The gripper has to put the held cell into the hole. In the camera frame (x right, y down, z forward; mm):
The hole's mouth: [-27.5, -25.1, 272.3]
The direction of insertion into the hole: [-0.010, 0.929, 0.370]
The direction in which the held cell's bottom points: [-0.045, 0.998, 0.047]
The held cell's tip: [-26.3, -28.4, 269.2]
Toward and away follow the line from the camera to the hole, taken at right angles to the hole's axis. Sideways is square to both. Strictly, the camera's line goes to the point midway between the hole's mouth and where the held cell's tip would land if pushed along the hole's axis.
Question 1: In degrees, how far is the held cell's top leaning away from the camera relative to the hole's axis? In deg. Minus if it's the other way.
19

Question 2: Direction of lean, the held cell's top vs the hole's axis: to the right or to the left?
Right

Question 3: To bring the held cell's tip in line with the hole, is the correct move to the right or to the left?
Left
